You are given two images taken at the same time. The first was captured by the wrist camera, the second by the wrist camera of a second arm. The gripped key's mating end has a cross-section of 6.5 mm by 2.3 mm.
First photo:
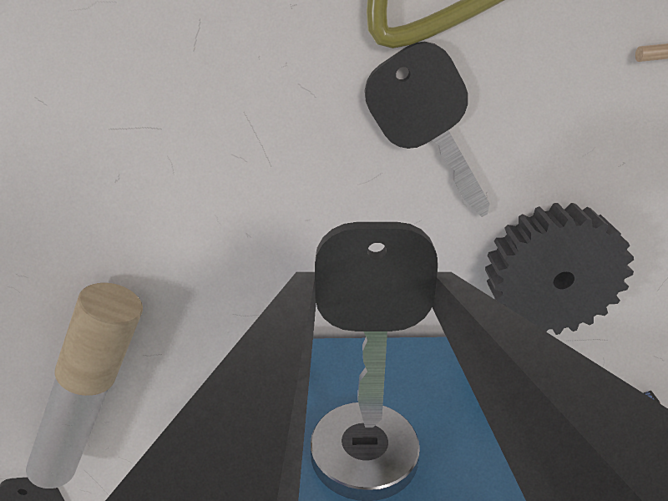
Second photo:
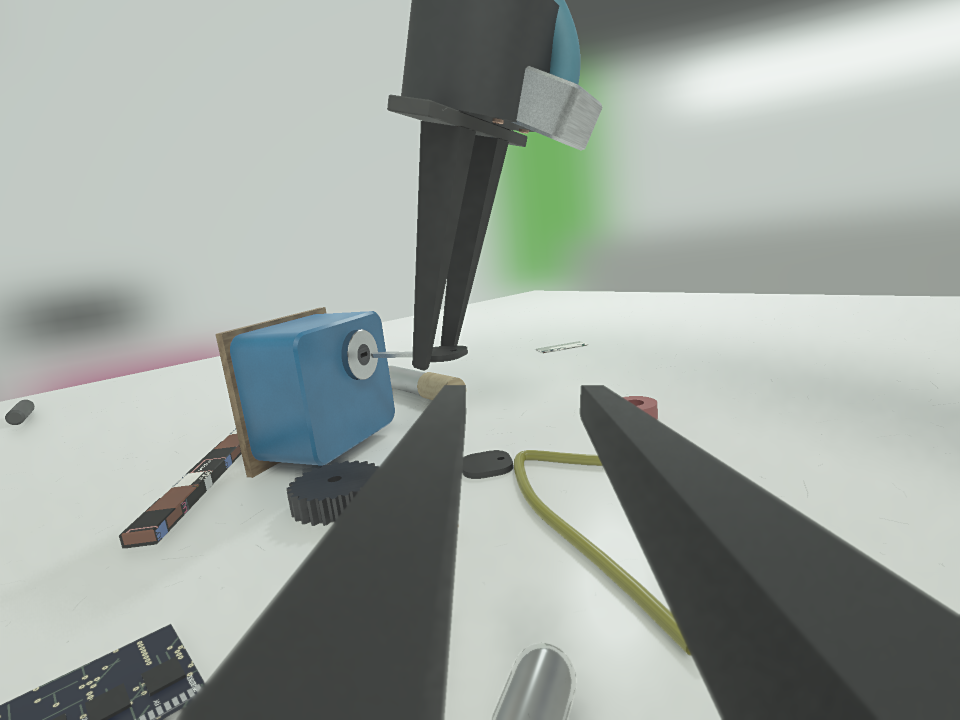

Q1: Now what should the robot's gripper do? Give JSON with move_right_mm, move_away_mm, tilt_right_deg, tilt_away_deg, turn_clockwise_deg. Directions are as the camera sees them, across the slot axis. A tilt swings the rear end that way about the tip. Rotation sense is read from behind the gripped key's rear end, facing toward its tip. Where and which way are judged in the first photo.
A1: {"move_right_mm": -0.8, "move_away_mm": -0.1, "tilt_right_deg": 0, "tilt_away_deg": 0, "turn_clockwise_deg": -1}
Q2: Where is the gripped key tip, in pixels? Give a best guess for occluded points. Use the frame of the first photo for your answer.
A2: (368, 424)
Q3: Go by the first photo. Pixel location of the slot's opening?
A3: (364, 441)
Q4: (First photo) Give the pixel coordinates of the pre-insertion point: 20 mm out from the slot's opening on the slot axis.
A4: (367, 384)
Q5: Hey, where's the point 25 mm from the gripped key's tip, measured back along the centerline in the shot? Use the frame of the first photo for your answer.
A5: (372, 349)
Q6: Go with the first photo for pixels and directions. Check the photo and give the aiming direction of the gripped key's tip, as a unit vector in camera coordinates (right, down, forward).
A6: [0.00, 0.87, 0.49]
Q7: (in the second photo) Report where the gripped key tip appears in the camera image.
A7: (372, 354)
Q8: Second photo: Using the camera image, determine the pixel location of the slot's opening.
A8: (363, 354)
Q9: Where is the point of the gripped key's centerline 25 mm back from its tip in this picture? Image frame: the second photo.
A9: (409, 354)
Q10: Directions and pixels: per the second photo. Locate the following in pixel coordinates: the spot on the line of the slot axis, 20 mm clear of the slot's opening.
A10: (393, 354)
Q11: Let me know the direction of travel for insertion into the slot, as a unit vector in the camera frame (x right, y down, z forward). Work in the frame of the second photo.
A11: [-0.91, 0.01, 0.41]
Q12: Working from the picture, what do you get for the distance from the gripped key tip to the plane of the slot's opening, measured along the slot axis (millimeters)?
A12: 6.3 mm
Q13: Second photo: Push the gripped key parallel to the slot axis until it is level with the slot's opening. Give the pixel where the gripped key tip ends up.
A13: (363, 355)
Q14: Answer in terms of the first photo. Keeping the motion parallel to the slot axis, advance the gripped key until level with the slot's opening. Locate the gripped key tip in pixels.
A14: (367, 440)
